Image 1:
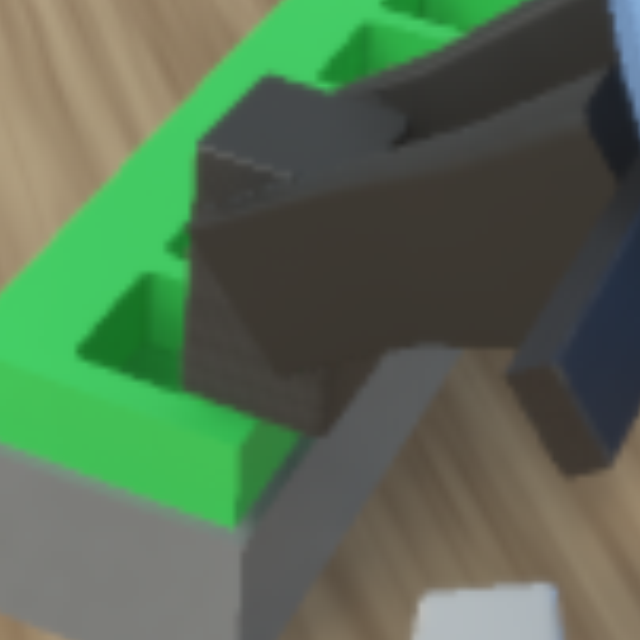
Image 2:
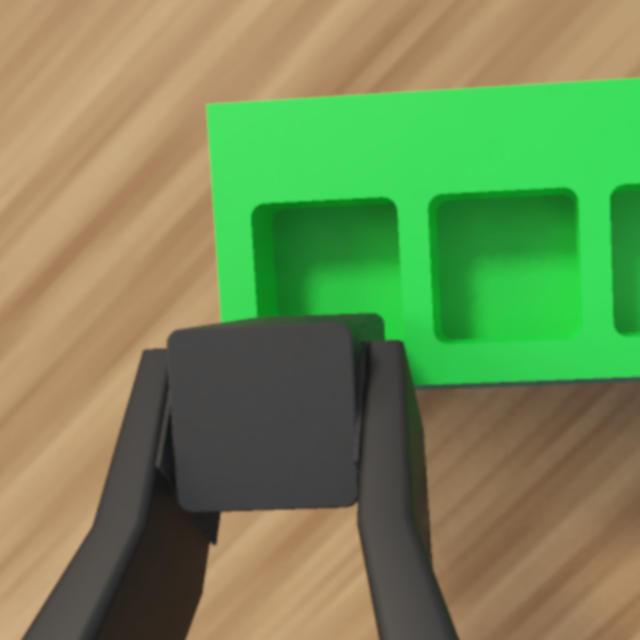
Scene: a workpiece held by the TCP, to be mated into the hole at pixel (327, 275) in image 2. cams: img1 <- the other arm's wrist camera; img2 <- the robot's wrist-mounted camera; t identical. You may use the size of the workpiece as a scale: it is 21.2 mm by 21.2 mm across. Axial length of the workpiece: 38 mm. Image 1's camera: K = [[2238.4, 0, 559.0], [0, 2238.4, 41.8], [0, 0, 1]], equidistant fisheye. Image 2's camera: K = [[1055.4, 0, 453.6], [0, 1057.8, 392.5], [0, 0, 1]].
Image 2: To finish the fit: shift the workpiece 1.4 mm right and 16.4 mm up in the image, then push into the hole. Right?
Not yet. Swing the workpiece's tail end 2.5° left, pivoting on its tip. Then make that move, and guide it straight in.
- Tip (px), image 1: (282, 373)
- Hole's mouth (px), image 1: (179, 335)
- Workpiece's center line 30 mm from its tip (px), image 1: (300, 185)
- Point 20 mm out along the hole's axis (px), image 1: (183, 217)
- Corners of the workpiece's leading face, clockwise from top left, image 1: (244, 308), (385, 356), (322, 443), (174, 390)
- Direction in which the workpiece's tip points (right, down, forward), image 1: [-0.14, 0.87, 0.47]
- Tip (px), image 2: (317, 385)
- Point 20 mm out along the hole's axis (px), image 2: (297, 274)
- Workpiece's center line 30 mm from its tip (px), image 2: (277, 410)
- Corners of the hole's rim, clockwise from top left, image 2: (249, 203), (397, 195), (404, 346), (259, 352)
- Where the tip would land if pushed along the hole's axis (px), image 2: (319, 384)
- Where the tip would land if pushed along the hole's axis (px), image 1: (281, 382)
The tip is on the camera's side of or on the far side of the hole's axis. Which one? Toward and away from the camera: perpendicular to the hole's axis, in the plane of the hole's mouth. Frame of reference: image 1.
Camera's side
